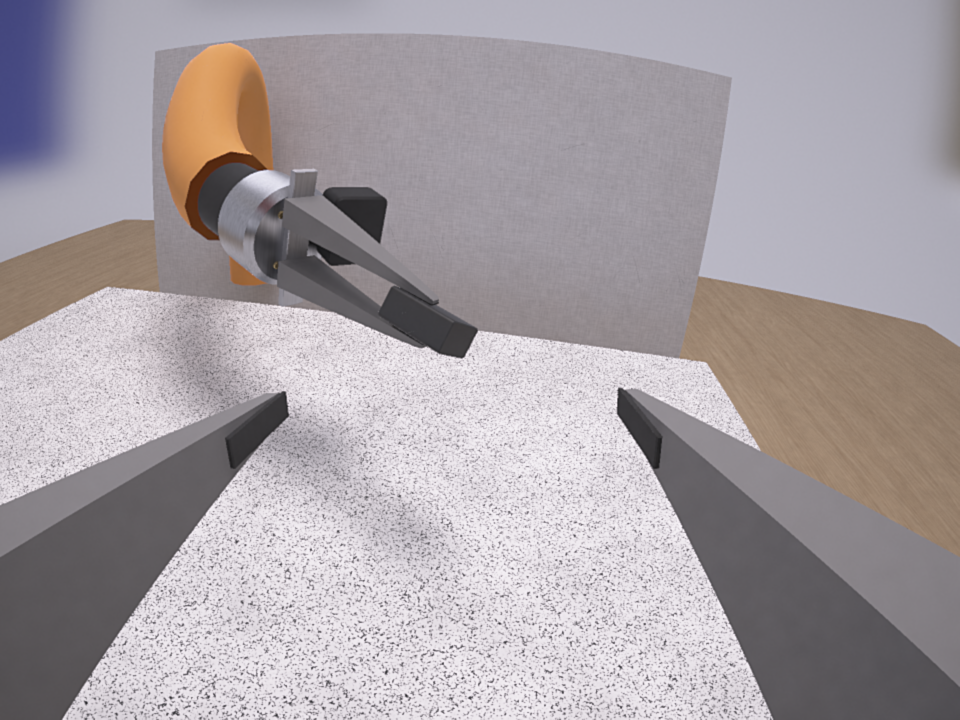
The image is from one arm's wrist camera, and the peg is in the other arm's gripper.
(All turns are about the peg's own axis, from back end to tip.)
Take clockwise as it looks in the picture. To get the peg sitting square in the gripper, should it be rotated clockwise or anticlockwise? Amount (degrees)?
25° anticlockwise

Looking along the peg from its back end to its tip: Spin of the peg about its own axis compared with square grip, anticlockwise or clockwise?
anticlockwise

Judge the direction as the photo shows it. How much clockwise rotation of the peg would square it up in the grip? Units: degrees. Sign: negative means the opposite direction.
-25
